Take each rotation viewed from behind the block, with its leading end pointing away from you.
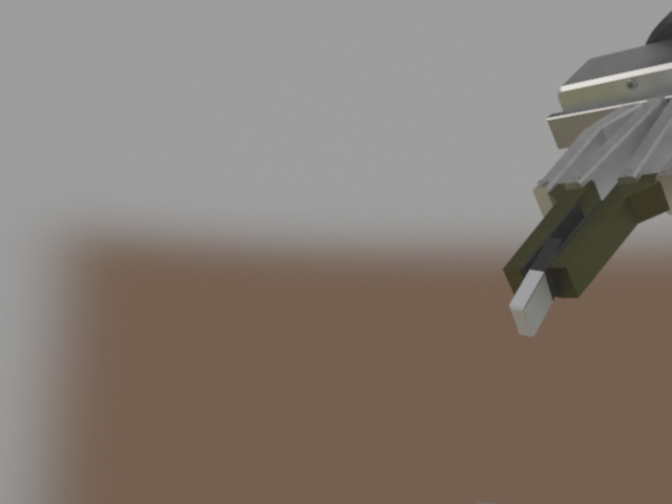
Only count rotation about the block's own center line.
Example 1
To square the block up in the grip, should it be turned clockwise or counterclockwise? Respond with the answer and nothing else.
Clockwise
